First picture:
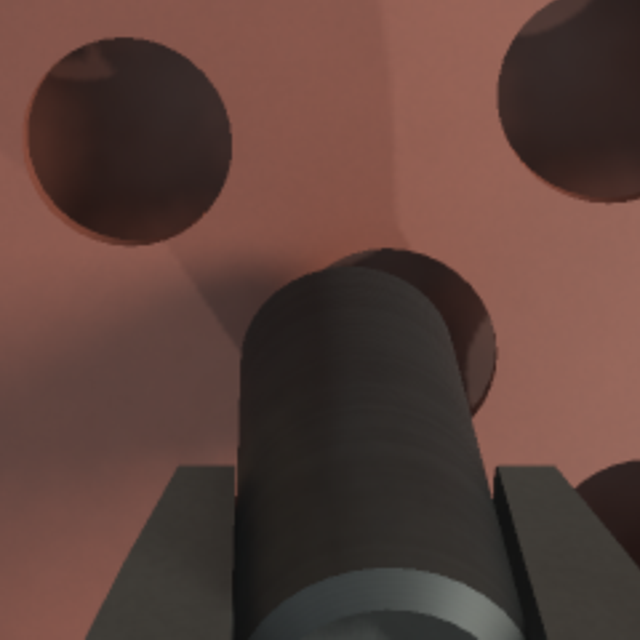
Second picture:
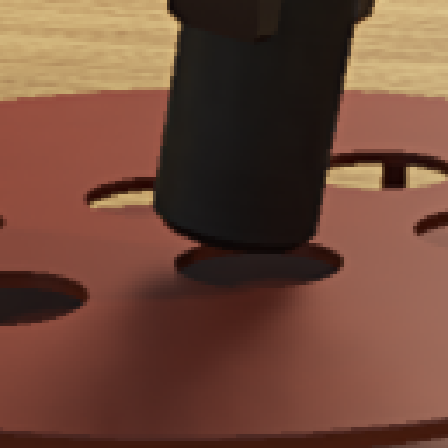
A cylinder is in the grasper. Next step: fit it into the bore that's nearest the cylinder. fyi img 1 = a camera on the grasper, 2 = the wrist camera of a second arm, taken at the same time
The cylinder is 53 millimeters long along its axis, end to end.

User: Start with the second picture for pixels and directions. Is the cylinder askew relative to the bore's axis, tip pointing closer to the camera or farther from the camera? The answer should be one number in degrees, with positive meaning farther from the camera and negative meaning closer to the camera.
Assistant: -1

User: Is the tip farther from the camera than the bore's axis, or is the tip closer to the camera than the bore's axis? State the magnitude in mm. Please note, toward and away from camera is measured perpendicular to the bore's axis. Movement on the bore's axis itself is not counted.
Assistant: Closer, 3.4 mm

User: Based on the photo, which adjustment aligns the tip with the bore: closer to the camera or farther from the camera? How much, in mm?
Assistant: Farther, 3.4 mm

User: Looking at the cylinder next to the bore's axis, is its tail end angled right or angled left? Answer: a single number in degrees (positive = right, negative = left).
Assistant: +10

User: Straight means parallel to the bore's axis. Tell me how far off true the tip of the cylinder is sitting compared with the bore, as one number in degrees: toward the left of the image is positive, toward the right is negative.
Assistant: 10°

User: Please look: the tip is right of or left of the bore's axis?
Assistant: Left

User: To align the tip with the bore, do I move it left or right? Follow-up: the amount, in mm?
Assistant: Right, 3.7 mm
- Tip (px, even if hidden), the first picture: [345, 354]
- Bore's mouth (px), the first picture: [389, 351]
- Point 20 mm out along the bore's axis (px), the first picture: [388, 424]
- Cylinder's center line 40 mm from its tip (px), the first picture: [373, 599]
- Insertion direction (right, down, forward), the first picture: [0.10, -0.13, 0.99]
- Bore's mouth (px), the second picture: [258, 262]
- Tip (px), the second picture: [232, 231]
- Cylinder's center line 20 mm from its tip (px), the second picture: [256, 88]
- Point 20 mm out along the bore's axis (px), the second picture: [257, 121]
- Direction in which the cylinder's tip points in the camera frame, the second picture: [-0.17, 0.89, 0.42]
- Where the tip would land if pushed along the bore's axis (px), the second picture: [232, 269]
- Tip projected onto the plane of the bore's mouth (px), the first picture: [347, 336]

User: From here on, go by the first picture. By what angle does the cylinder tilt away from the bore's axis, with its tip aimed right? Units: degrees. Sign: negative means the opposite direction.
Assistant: -6

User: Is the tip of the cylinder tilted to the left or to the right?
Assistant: The tip is tilted to the left.
